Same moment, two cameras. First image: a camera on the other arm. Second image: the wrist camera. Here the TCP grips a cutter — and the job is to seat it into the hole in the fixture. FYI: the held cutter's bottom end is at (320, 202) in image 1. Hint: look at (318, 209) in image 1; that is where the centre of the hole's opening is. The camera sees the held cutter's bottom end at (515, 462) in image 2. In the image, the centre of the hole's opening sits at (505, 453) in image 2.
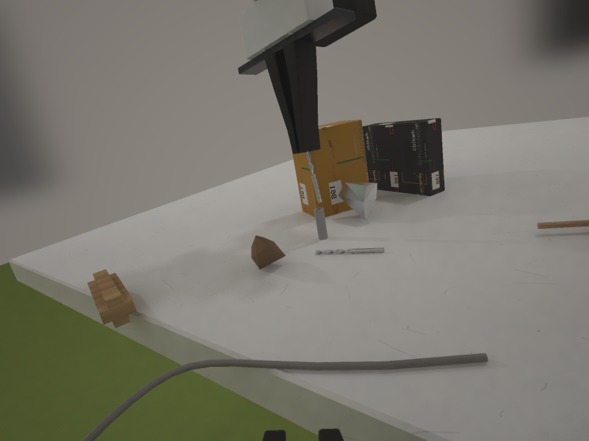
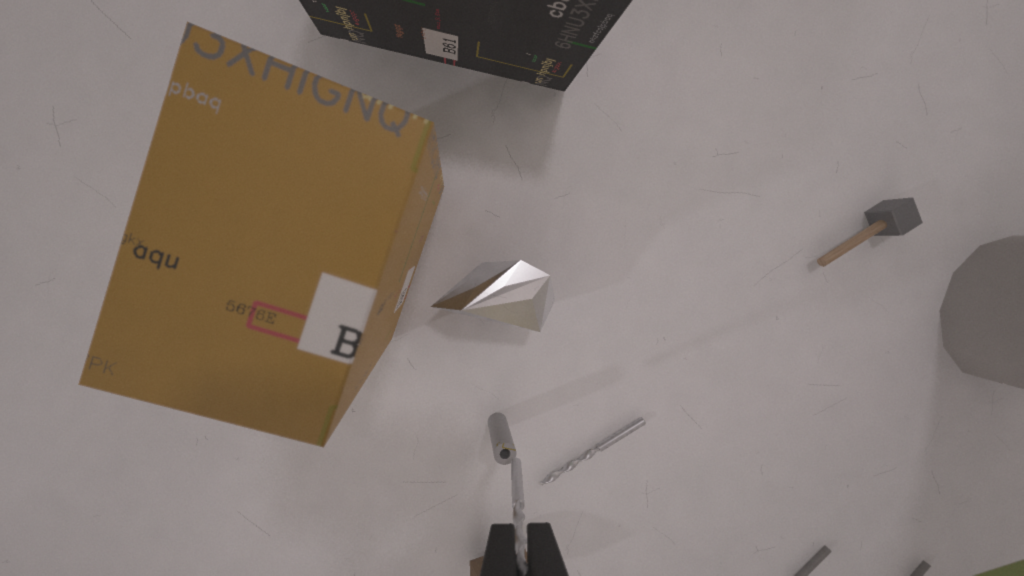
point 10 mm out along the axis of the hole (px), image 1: (316, 198)
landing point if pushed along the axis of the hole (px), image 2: (513, 453)
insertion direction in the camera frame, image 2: [-0.14, -0.11, 0.98]
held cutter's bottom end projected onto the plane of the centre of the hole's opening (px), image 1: (321, 209)
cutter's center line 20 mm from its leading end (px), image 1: (314, 180)
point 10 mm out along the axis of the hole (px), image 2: (508, 468)
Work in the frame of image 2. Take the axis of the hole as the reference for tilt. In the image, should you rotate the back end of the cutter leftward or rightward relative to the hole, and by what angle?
Rightward, 7°
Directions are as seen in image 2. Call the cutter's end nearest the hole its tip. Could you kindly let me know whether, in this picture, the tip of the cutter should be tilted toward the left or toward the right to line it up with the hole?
The tip should be tilted toward the left.
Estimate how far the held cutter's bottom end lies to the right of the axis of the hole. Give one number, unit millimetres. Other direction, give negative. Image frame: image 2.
+3
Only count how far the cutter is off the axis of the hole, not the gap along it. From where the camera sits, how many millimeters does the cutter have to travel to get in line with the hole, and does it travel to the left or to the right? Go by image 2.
3 mm, to the left
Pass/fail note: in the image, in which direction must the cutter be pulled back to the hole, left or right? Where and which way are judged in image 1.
Left
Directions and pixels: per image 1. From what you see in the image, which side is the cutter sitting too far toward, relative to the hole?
The right
